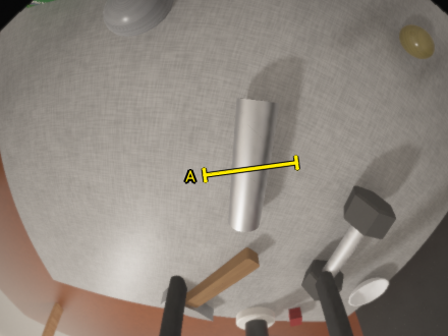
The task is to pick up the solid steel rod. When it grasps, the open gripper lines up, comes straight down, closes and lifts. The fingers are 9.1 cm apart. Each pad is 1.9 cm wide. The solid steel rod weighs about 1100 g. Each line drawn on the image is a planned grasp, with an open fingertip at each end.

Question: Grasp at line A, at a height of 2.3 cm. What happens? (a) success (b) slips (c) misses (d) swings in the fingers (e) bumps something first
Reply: b
